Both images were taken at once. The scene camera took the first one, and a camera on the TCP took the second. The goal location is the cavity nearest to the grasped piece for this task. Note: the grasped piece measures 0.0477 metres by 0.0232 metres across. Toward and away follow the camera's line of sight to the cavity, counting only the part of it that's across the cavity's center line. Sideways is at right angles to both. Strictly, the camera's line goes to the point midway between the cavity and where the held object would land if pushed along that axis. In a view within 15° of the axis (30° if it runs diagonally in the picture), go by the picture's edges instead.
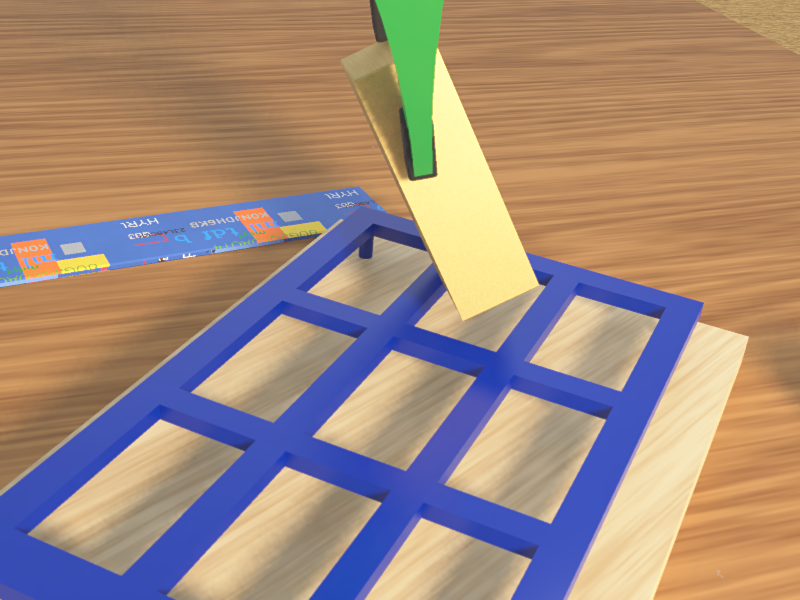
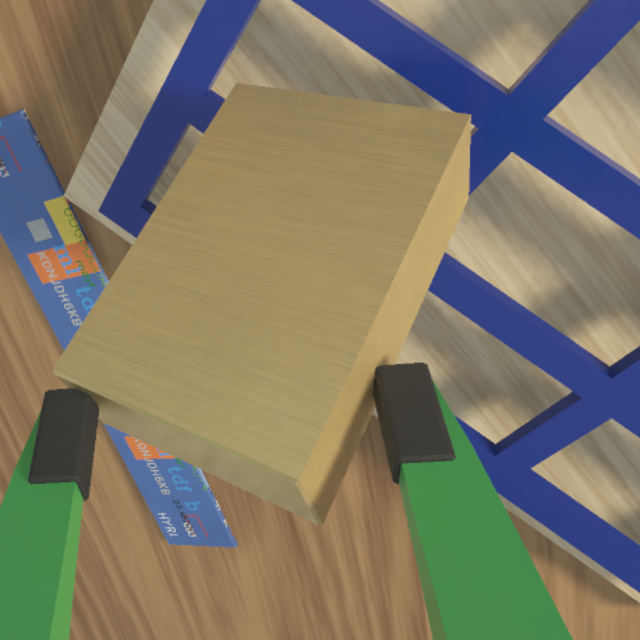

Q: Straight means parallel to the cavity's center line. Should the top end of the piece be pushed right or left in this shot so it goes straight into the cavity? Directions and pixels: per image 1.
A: Right.
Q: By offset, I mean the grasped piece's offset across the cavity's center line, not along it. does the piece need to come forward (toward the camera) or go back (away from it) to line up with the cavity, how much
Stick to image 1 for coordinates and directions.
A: back, 6.4 mm
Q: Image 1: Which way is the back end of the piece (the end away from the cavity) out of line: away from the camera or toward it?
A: Away from the camera
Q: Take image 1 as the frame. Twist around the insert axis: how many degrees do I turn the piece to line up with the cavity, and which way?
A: 34°, clockwise
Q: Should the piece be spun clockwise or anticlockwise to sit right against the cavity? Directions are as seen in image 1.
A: clockwise
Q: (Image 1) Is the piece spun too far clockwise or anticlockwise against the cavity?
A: anticlockwise
